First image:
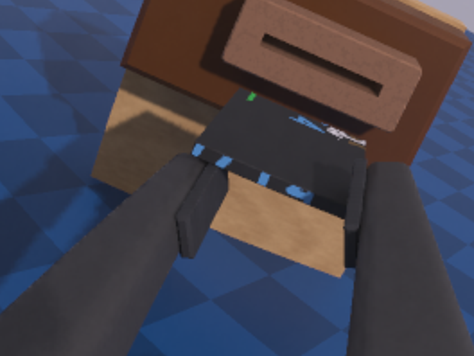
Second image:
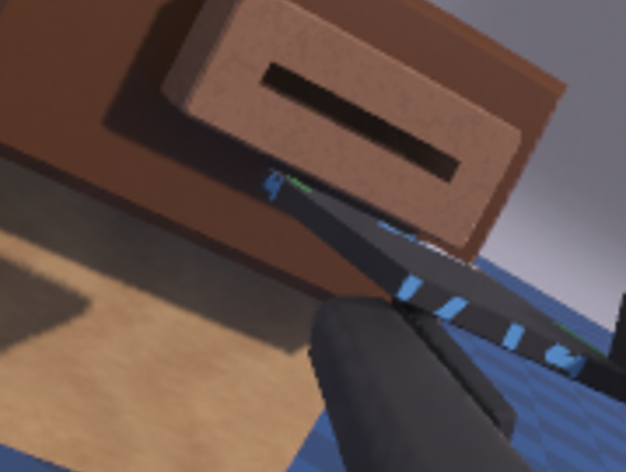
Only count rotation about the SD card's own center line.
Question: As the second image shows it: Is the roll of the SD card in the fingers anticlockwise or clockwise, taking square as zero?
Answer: clockwise
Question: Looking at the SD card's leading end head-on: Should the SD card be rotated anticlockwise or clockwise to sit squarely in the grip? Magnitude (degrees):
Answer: clockwise, 23°
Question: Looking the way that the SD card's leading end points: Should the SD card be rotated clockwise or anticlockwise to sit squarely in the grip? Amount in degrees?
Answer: anticlockwise, 23°
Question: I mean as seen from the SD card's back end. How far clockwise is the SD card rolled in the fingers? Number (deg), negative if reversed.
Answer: 23
